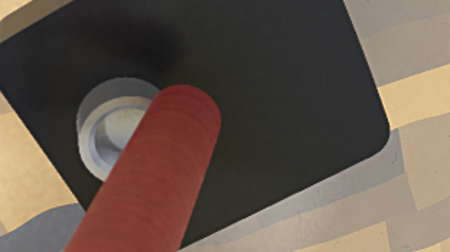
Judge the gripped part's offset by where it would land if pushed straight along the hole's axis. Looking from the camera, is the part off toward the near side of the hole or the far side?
Near side
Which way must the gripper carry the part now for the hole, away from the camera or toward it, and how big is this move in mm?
Away from the camera, 7.4 mm.
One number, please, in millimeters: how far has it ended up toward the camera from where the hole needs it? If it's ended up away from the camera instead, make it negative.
+7.4 mm
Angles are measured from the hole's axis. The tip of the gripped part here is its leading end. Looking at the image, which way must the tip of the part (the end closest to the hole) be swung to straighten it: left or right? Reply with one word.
left
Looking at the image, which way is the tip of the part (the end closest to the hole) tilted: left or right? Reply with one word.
right
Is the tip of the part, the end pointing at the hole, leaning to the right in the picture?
Yes
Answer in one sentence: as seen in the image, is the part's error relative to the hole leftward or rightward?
Its error is rightward.
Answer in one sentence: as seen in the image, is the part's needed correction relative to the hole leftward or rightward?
Its needed correction is leftward.
